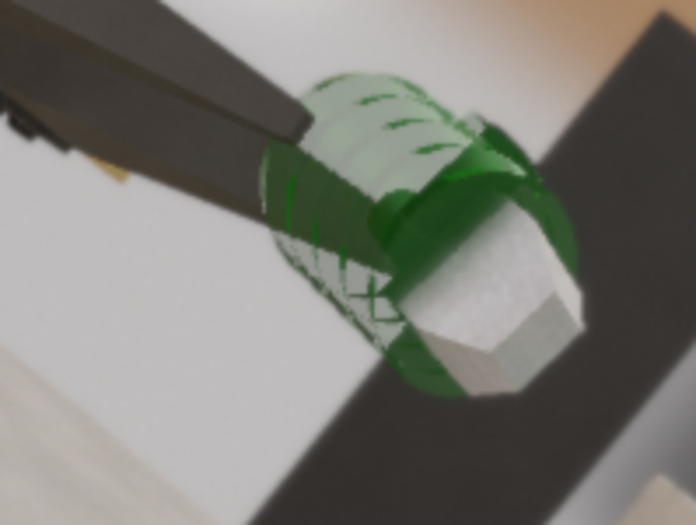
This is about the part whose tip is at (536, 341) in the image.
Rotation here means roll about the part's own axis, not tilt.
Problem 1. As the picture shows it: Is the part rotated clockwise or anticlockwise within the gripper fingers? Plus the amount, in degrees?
Clockwise, 6°
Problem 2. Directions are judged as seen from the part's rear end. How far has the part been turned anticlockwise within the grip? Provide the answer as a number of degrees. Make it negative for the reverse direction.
+6
